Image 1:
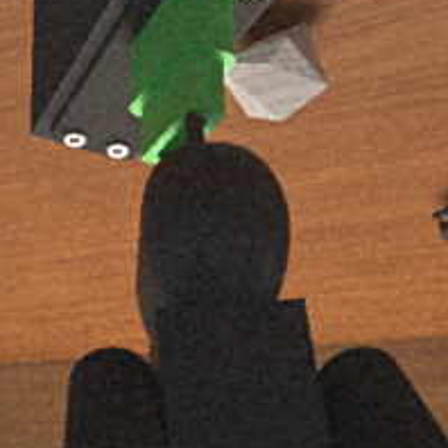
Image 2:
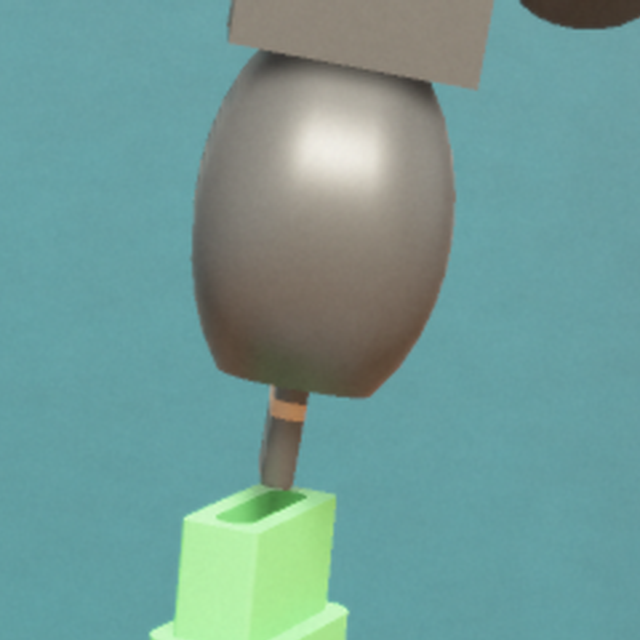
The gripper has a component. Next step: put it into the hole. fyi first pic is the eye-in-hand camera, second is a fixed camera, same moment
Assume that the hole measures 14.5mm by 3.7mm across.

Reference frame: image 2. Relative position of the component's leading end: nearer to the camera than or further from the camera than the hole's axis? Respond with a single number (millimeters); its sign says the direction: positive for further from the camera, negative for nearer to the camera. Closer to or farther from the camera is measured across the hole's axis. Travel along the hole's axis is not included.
4
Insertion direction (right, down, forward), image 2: [-0.12, 0.95, 0.29]
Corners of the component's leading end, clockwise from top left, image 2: (258, 462), (289, 467), (291, 491), (260, 486)
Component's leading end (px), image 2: (274, 476)
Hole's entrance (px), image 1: (181, 139)
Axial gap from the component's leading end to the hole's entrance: 2 mm

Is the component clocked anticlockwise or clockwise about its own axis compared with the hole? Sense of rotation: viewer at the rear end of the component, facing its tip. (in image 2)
Anticlockwise

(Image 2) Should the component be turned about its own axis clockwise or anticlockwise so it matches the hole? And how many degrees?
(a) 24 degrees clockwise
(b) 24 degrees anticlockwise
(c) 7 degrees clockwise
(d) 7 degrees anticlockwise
a

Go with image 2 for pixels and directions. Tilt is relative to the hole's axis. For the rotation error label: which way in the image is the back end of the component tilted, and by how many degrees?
Right, 5°

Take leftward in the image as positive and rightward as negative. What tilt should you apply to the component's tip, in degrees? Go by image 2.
-5°
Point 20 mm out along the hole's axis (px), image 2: (281, 286)
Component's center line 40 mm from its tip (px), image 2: (352, 32)
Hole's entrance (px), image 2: (261, 506)
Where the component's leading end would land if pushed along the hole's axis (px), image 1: (189, 127)

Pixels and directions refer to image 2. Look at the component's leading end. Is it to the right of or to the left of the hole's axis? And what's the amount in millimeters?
Right, 1 mm

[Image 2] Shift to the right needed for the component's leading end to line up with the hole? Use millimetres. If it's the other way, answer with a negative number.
-1
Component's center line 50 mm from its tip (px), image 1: (226, 413)
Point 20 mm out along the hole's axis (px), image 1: (184, 243)
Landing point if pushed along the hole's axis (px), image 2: (272, 498)
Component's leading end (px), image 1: (189, 137)
